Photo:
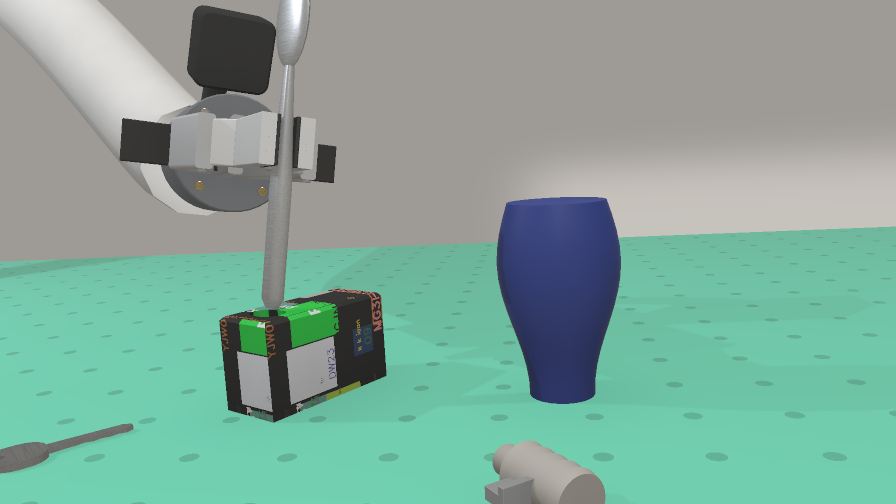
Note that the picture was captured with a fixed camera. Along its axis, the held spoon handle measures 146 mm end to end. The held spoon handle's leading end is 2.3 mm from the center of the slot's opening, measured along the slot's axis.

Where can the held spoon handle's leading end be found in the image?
(271, 307)
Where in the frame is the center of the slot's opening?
(267, 313)
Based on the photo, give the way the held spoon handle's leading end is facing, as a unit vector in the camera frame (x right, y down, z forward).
[-0.08, 1.00, 0.03]
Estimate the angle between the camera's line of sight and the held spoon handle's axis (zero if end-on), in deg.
83
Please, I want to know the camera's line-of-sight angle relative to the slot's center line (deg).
78
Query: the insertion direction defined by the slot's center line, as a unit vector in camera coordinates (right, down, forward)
[0.05, 0.99, 0.14]
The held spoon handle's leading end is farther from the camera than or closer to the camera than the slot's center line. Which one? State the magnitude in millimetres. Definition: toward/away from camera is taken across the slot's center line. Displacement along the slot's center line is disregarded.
0.8 mm closer
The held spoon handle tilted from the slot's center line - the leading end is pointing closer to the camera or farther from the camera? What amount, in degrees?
4° closer
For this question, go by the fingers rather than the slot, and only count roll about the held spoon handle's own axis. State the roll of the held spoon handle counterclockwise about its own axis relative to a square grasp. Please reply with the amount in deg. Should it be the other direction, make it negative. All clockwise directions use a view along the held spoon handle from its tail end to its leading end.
11
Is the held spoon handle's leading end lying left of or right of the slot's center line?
right
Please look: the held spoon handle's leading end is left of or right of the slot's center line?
right
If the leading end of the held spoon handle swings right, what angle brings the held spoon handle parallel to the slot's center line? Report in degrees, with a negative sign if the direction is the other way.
9
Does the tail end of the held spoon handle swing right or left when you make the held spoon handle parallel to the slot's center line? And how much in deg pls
9° left
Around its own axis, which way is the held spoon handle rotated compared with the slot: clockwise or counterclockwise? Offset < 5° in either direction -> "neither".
clockwise
